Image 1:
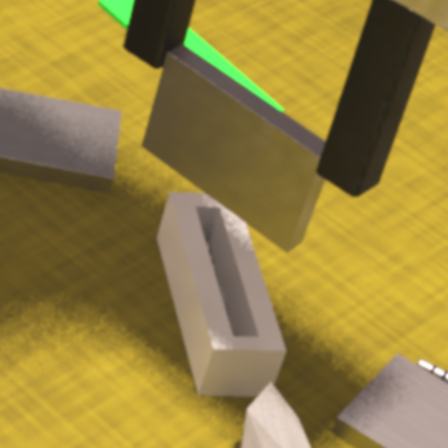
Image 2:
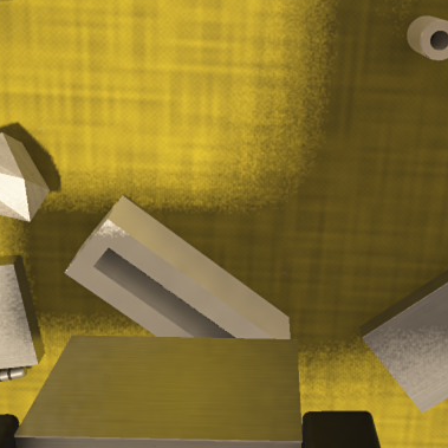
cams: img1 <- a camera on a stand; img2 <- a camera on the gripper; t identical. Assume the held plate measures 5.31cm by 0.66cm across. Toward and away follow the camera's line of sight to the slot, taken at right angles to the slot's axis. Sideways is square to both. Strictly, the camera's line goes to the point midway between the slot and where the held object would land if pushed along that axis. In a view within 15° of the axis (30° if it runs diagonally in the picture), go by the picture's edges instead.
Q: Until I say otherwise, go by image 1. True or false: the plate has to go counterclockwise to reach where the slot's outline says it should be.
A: False.
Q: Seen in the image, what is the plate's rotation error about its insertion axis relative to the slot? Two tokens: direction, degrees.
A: anticlockwise 38.8
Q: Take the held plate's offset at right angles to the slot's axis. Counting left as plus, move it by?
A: -8.0 mm
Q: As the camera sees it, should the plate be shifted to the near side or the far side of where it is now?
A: the far side
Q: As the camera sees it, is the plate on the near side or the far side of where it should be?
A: the near side
